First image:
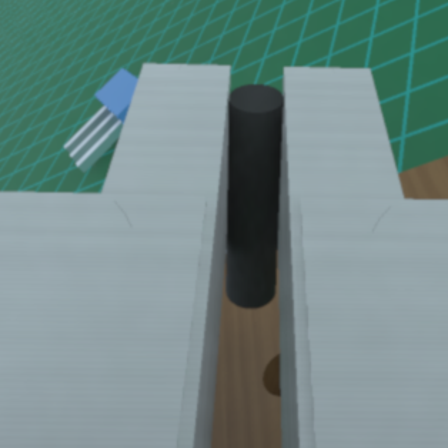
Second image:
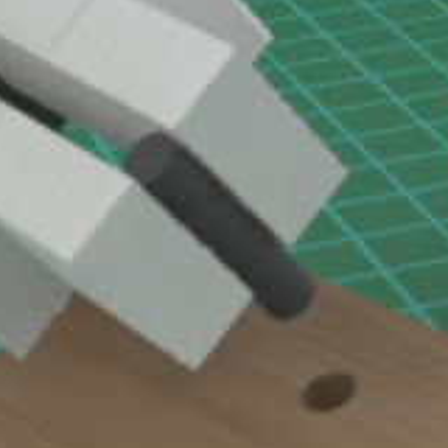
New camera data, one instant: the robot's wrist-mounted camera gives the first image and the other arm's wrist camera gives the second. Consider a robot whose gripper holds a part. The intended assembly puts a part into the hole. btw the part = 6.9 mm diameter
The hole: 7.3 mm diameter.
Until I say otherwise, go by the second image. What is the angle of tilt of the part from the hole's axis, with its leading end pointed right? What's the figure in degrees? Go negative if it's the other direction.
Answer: 18
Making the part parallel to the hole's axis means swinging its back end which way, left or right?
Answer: right
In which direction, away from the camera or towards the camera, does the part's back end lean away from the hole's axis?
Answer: towards
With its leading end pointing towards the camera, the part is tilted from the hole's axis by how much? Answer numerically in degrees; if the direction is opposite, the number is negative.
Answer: -10
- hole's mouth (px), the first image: (286, 372)
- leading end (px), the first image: (250, 289)
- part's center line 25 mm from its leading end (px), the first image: (255, 128)
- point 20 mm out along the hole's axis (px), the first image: (240, 266)
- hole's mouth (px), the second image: (328, 392)
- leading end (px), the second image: (291, 296)
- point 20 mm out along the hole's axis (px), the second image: (280, 268)
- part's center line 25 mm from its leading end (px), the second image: (171, 180)
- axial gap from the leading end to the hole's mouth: 15.8 mm
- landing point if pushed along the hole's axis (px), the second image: (328, 392)
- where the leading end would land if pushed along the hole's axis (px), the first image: (286, 372)
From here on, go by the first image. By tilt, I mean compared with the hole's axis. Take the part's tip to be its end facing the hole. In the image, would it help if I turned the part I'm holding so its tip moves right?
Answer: Yes
